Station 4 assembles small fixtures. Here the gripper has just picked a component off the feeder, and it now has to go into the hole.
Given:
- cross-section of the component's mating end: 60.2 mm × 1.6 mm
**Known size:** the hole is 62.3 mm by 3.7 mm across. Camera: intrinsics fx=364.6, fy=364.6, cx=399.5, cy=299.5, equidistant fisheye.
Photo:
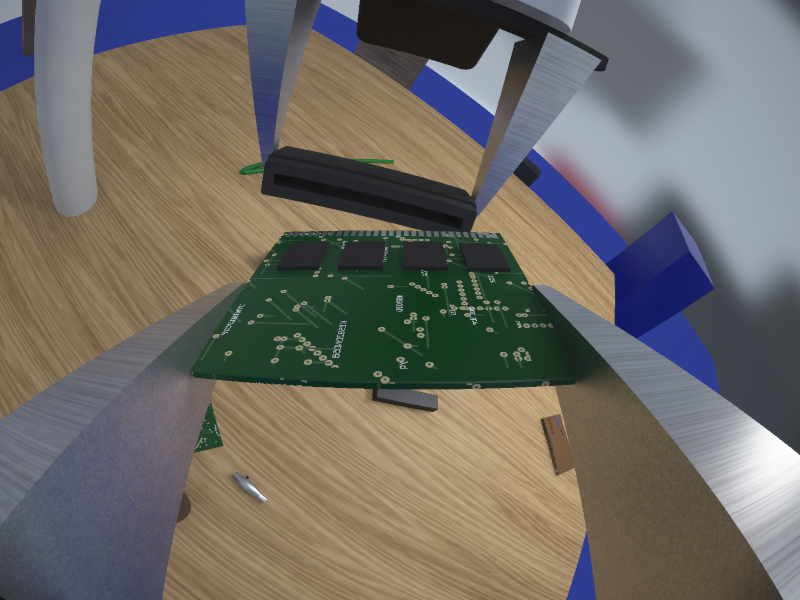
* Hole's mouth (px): [368, 200]
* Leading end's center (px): [391, 233]
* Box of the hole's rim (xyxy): [272, 173, 463, 229]
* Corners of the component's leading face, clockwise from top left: [287, 231], [496, 232], [495, 238], [288, 236]
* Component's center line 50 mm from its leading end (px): [381, 356]
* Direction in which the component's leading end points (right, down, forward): [0.01, -0.54, 0.84]
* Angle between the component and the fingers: 0 deg
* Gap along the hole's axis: 18.3 mm
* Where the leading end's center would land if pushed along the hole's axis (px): [390, 212]
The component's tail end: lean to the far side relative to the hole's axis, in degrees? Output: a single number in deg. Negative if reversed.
1
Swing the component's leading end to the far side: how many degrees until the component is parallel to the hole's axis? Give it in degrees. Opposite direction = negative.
1
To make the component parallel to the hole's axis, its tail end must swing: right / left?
Right
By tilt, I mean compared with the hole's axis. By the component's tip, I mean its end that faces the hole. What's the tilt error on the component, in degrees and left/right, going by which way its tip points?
2° right
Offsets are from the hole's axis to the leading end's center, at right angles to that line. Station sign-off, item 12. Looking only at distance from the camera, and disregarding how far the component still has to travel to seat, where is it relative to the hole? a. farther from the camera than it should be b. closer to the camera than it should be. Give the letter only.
a
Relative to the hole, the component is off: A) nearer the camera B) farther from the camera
B
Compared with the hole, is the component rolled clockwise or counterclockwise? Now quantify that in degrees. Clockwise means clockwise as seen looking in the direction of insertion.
Counterclockwise, 15 deg
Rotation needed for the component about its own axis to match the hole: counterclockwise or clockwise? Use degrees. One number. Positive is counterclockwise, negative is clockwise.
-15
